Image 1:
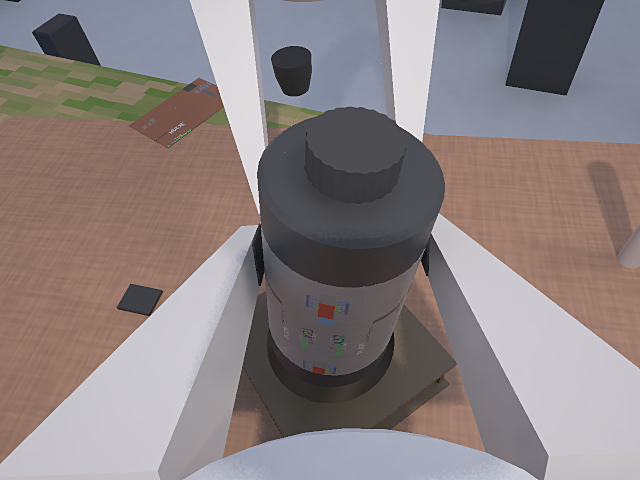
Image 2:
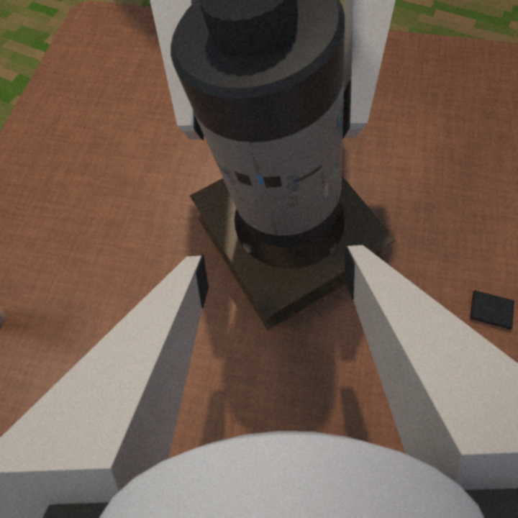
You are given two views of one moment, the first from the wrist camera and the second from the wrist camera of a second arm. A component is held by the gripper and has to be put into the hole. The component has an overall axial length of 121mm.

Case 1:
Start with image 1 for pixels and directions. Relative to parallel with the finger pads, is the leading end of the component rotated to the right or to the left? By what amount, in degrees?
7 degrees left

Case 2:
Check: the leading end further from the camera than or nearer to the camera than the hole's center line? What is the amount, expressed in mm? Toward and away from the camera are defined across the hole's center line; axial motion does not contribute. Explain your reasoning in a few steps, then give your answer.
Image 1: leading end at (328, 330), hole at (330, 338)
Image 2: leading end at (289, 203), hole at (289, 218)
Let g be the gap along the axis, d the offset away from image 1's camera, and s the offset to the right in image 1
s ≈ -0.1 mm
In image 1 it looks 4.0 mm out along the axis: 0.43 g + 0.9 d = 4.0
In image 2 it looks 8.5 mm out along the axis: 0.49 g - 0.86 d - 0.13 s = 8.5
Solving: g = 13.7 mm, d = -2.1 mm
Answer: 2.1 mm nearer
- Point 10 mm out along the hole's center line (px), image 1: (328, 329)
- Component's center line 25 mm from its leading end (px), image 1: (332, 305)
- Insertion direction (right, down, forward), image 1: [0.08, 0.61, 0.79]
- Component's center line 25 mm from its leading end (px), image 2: (284, 177)
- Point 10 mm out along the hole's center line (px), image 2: (289, 209)
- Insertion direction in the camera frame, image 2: [0.05, 0.39, 0.92]
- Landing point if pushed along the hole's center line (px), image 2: (288, 215)
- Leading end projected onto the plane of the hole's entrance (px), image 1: (330, 342)
